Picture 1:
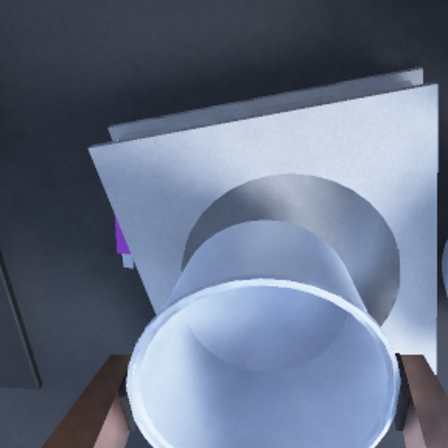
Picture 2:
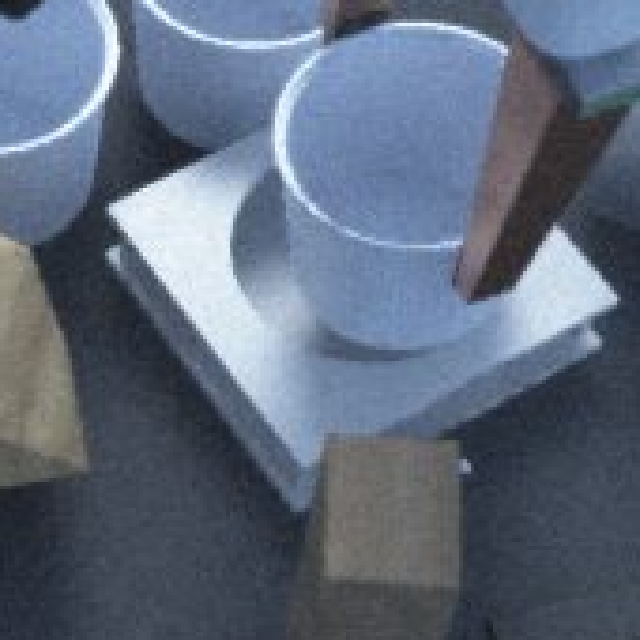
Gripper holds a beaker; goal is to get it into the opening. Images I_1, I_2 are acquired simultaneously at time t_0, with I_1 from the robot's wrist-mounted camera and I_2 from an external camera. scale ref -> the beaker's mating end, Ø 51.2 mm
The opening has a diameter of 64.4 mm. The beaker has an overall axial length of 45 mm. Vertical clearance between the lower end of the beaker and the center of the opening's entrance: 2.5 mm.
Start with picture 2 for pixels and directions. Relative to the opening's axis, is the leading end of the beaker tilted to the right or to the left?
Right
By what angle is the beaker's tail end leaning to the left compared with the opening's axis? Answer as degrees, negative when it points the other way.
3.6
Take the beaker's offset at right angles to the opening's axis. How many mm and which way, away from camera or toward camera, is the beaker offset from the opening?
3 mm toward the camera.
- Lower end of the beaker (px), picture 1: [266, 303]
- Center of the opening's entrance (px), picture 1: [291, 283]
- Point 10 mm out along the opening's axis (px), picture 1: [291, 301]
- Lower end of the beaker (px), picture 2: [399, 259]
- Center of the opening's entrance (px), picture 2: [364, 248]
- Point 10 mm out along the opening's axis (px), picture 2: [370, 222]
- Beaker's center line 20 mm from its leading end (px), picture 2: [406, 205]
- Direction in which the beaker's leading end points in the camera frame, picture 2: [0.06, 0.40, 0.91]
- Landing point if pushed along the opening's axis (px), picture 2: [398, 266]
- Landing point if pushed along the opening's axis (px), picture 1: [267, 299]
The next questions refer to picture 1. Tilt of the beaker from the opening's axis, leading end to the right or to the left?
Left
